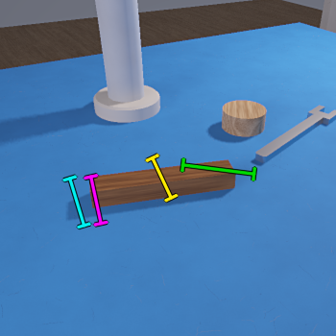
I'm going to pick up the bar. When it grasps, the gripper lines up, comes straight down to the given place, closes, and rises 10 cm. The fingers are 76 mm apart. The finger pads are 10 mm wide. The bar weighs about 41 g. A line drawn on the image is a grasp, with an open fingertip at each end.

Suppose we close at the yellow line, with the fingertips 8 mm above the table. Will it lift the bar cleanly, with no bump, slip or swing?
Yes
